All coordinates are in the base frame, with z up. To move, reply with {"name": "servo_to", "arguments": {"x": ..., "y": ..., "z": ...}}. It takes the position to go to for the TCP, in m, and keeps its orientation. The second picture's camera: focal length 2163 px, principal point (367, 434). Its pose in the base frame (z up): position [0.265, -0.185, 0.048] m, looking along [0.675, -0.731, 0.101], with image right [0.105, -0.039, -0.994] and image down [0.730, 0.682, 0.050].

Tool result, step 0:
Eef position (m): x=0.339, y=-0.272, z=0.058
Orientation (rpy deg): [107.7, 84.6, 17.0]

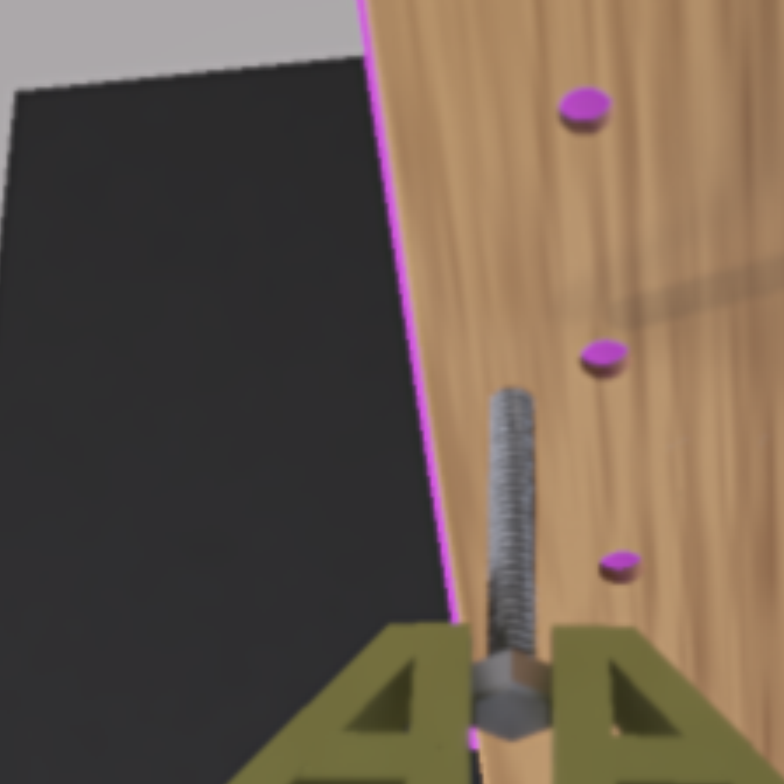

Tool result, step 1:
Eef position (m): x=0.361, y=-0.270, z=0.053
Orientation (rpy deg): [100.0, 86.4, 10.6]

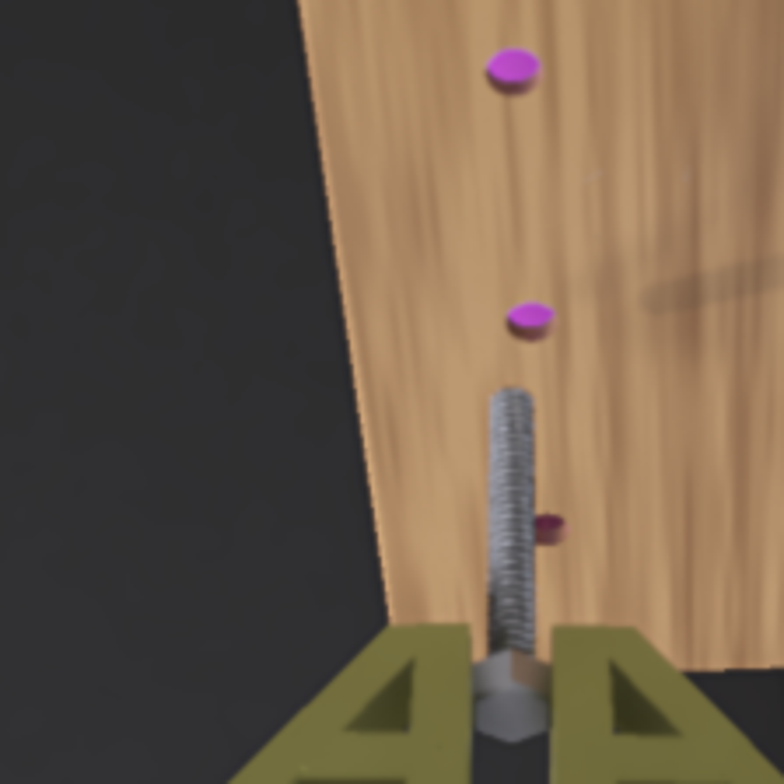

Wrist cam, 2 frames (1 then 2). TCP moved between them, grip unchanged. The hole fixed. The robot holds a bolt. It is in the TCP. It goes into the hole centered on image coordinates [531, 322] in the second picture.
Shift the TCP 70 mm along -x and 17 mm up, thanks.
{"name": "servo_to", "arguments": {"x": 0.291, "y": -0.270, "z": 0.070}}

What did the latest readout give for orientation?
[100.0, 86.4, 10.6]

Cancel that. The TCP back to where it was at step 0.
{"name": "servo_to", "arguments": {"x": 0.339, "y": -0.272, "z": 0.058}}

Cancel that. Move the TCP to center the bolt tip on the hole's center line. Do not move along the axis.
{"name": "servo_to", "arguments": {"x": 0.360, "y": -0.270, "z": 0.052}}
